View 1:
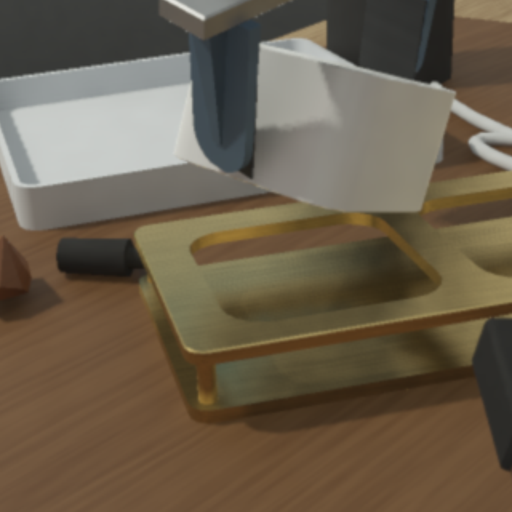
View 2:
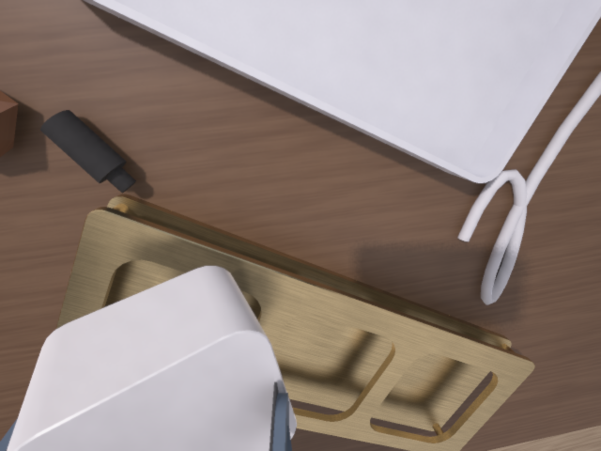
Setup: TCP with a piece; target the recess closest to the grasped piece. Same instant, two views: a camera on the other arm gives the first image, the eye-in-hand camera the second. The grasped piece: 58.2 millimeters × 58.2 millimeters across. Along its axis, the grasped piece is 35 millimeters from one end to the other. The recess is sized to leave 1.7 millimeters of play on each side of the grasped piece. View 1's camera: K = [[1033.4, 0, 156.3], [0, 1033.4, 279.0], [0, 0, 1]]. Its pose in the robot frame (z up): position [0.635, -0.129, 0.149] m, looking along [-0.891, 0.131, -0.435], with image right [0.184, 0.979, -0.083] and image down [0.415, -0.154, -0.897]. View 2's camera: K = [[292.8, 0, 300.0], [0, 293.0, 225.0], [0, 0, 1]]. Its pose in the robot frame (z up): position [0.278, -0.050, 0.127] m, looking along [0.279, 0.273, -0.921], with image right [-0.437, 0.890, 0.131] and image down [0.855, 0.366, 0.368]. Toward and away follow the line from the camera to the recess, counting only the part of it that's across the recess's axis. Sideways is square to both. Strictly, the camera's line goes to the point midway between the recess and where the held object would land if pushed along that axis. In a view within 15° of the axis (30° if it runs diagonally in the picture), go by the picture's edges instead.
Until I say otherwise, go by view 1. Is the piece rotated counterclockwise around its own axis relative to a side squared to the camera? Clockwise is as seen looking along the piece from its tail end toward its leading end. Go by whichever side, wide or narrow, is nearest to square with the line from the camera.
No
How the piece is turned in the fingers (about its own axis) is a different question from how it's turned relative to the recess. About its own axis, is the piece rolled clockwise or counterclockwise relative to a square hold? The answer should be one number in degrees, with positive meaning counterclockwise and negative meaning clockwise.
10
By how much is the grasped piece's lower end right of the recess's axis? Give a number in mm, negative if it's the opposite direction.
-2.5
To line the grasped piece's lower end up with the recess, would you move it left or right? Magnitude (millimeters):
2.5 mm right
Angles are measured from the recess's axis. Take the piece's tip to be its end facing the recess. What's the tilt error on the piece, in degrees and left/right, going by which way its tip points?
16° left
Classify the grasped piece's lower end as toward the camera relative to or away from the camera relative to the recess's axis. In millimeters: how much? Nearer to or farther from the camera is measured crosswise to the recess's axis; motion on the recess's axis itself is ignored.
10.1 mm away
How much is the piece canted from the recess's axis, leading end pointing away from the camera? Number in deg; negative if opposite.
-13
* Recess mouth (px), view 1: [308, 261]
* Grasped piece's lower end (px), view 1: [298, 182]
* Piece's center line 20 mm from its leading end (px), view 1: [316, 114]
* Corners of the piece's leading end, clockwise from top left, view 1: [158, 152], [271, 159], [432, 212], [332, 212]
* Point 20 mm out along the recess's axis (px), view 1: [307, 196]
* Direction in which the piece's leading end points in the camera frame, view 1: [-0.22, 0.94, 0.25]
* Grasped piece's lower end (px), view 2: [172, 354]
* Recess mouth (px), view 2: [176, 334]
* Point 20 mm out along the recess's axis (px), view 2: [161, 373]
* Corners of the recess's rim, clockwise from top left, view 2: [119, 251], [270, 300], [219, 398], [81, 369]
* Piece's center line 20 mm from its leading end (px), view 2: [179, 400]
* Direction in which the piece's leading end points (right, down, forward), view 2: [-0.47, -0.36, 0.81]
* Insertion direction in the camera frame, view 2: [-0.13, -0.37, 0.92]
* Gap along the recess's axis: 20.4 mm
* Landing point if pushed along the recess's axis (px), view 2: [185, 316]
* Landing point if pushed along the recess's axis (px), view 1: [299, 247]
